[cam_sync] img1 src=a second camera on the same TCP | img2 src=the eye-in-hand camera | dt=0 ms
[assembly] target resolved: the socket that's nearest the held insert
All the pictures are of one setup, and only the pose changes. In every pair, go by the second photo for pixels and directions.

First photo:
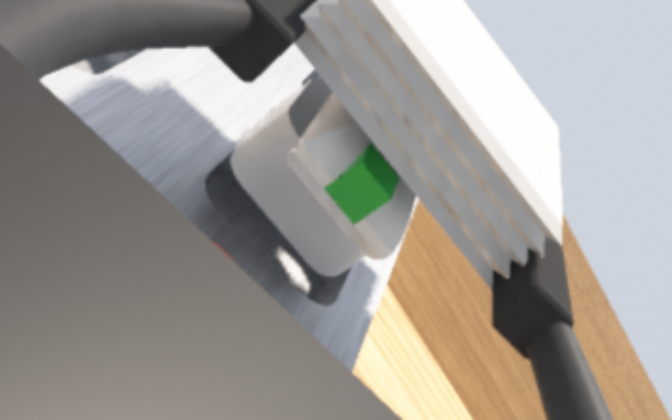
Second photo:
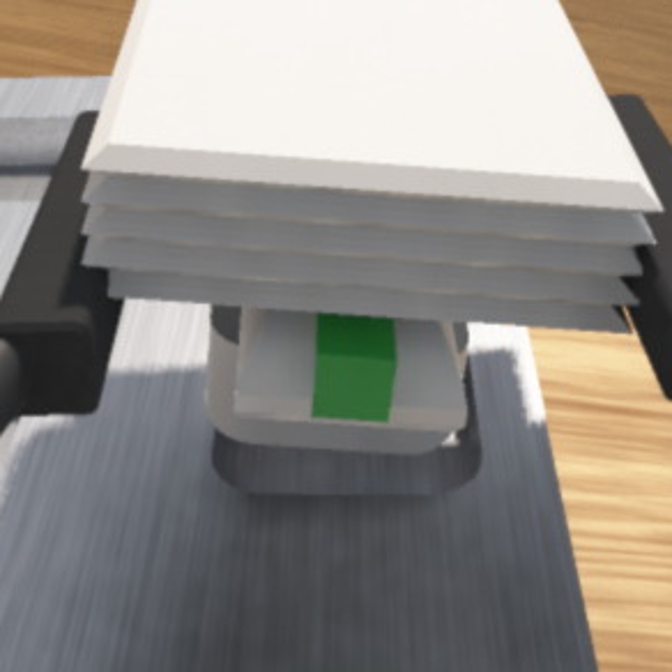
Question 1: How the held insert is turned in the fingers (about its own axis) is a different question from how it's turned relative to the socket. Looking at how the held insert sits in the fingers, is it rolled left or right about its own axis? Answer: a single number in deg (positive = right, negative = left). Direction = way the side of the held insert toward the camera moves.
0
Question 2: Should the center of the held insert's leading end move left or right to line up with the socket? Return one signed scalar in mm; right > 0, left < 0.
1.9

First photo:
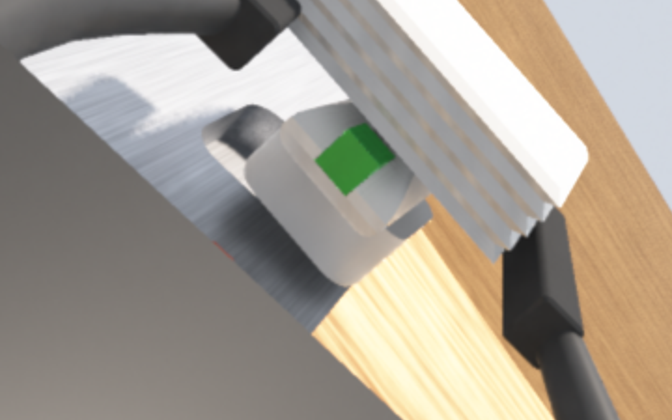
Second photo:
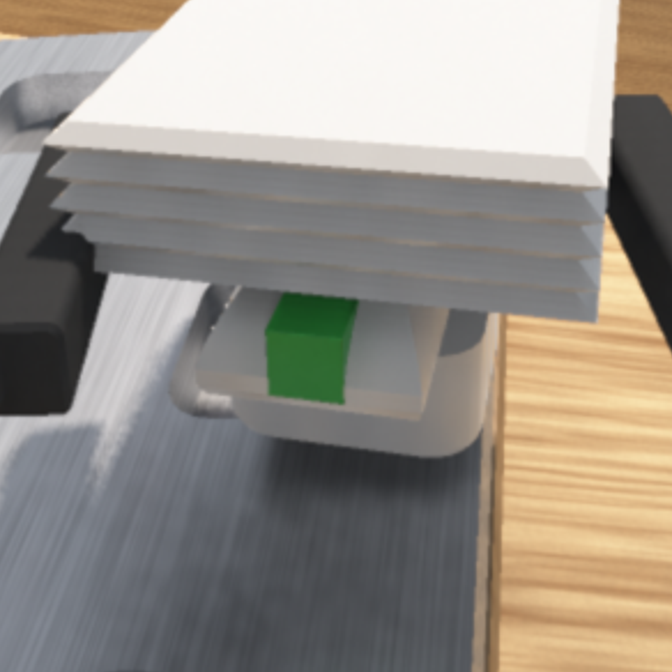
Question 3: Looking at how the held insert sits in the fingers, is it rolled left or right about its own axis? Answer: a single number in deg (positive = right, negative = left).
-14
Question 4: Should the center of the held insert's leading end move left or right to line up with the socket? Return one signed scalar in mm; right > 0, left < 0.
-6.4

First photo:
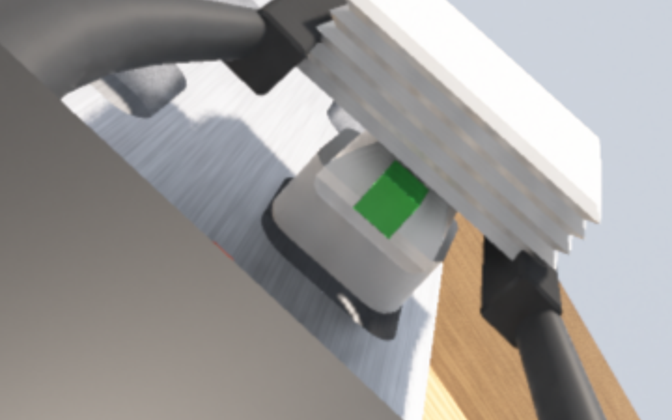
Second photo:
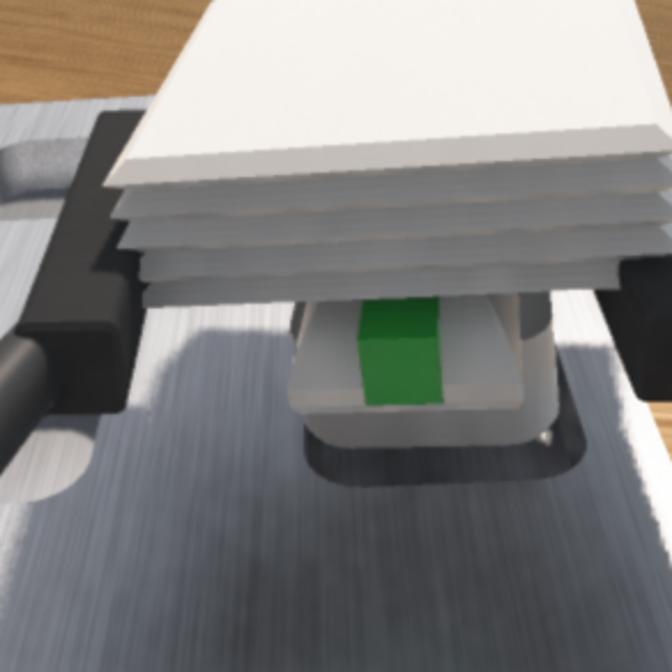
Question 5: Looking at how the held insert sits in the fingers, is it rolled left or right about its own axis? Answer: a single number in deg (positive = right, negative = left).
-7
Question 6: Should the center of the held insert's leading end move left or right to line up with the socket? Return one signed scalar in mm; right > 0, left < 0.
0.3

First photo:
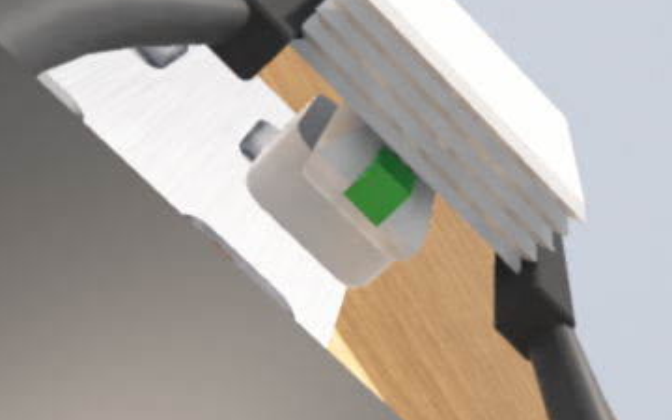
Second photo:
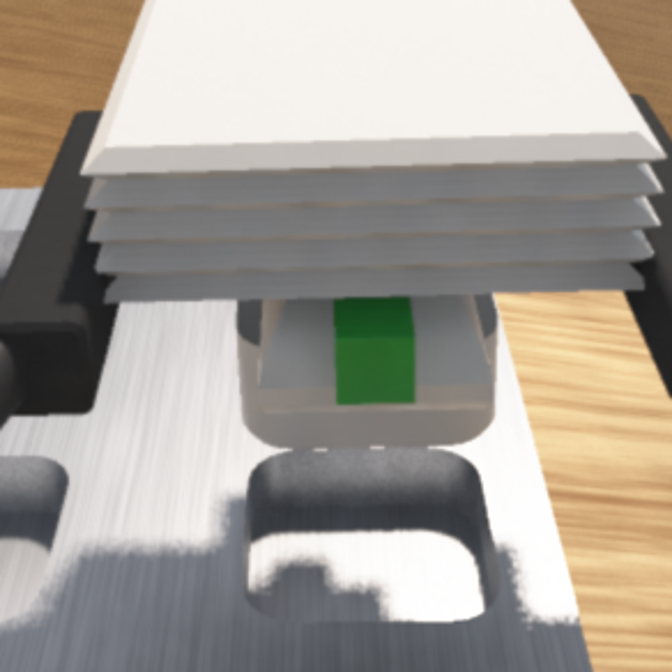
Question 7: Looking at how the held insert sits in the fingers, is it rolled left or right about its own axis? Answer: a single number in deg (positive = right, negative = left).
0
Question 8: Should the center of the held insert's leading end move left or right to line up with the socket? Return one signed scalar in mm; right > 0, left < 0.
0.0

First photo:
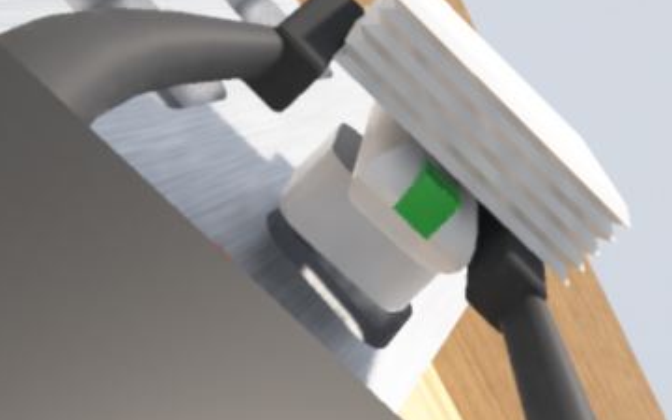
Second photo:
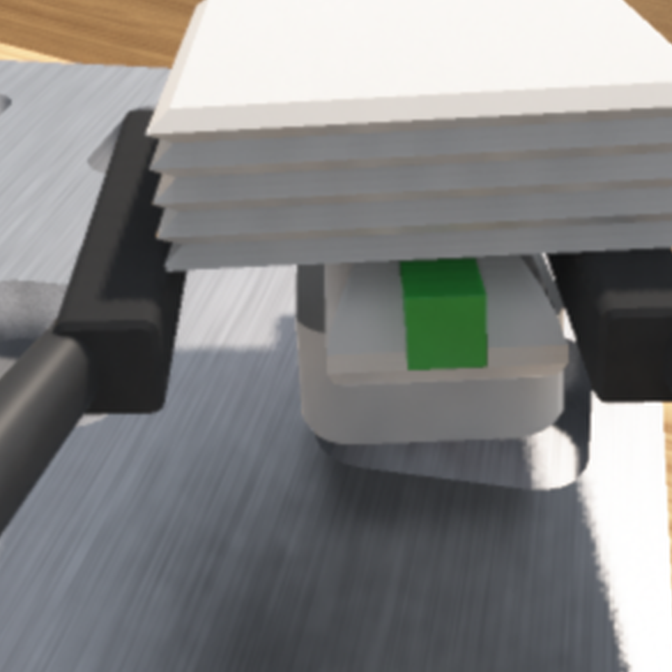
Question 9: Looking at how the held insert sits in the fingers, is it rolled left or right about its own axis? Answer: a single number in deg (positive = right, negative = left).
0
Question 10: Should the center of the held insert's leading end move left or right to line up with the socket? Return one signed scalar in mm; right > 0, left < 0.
3.4

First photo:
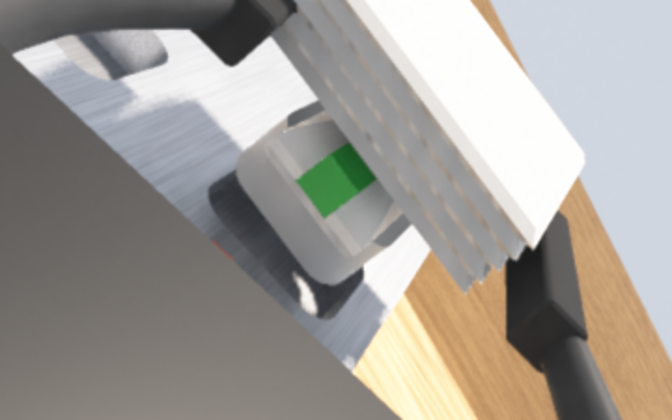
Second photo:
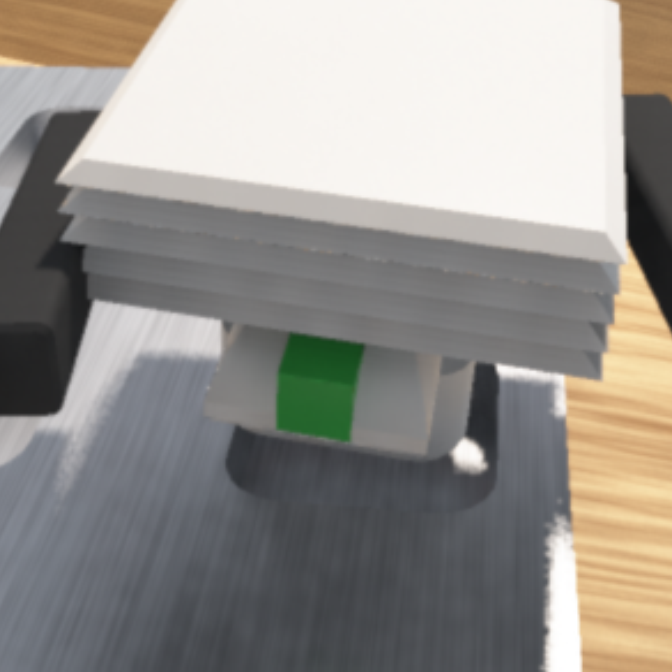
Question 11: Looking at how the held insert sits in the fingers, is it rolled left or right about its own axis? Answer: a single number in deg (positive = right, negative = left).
-12
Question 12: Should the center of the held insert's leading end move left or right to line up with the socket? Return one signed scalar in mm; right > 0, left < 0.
1.2
